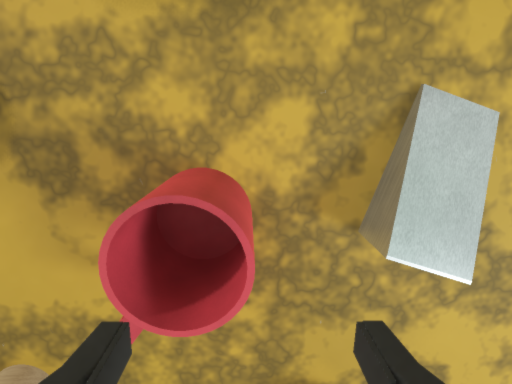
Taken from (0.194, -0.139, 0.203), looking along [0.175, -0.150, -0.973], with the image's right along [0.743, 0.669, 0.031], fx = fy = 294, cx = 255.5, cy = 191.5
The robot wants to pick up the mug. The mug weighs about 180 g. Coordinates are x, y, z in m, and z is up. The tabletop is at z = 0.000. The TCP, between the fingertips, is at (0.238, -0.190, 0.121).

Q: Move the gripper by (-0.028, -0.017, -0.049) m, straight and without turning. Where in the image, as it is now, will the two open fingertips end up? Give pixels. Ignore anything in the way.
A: (99, 253) and (252, 254)

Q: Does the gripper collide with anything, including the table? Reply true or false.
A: true

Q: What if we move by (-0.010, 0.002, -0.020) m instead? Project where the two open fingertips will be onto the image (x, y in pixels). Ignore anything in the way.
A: (132, 281) and (321, 281)

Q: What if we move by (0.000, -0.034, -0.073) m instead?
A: (143, 286) and (267, 286)

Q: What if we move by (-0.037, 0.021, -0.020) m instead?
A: (102, 199) and (306, 201)

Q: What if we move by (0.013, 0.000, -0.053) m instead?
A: (193, 277) and (335, 277)

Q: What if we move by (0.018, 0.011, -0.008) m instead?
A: (201, 328) and (403, 327)

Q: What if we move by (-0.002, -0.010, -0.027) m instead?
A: (138, 304) and (311, 304)
